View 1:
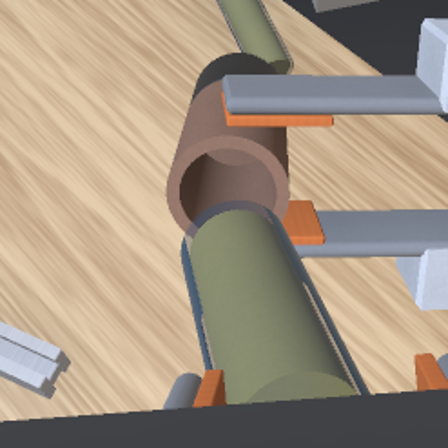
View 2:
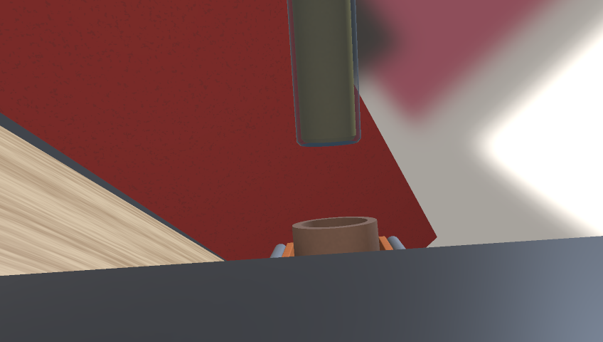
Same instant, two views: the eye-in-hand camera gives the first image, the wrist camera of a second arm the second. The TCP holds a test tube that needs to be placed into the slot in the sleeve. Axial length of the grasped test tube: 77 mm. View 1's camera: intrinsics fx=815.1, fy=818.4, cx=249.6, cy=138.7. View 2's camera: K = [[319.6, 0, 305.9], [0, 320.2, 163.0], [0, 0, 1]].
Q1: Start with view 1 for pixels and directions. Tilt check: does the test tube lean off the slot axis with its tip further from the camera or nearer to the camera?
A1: Further
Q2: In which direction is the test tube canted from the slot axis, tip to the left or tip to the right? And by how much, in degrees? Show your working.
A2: Tip at (233, 247)
30 mm back along its center line: (274, 359)
If it were straight, that would be at (223, 367)
The difference has a component of 50.5 px to the right
At about 8.37 px/mm, that's 50.5 / 8.37 = 6.0 mm
Its back end leans asin(6.0 / 30) = 12° that way, so its tip points to the left
Answer: Left, 12°
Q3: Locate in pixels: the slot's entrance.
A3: (227, 194)
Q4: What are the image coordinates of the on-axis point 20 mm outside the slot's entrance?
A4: (221, 247)
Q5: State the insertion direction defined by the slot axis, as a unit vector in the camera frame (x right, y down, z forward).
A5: [0.02, -0.35, 0.94]
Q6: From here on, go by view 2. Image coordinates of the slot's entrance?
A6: (334, 222)
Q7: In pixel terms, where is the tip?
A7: (328, 143)
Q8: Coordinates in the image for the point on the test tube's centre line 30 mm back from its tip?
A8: (322, 21)
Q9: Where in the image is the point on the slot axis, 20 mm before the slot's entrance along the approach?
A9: (327, 146)
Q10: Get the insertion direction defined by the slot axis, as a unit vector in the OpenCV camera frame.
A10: [0.08, 0.99, -0.06]
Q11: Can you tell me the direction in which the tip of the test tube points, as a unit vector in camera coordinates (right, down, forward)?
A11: [0.06, 0.99, 0.14]
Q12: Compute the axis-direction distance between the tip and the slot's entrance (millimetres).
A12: 20.4 mm
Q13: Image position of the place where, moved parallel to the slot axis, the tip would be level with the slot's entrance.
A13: (335, 222)
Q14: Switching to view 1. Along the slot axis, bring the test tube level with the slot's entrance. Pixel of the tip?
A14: (238, 192)
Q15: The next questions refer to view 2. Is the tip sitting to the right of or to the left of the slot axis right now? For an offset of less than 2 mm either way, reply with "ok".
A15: ok
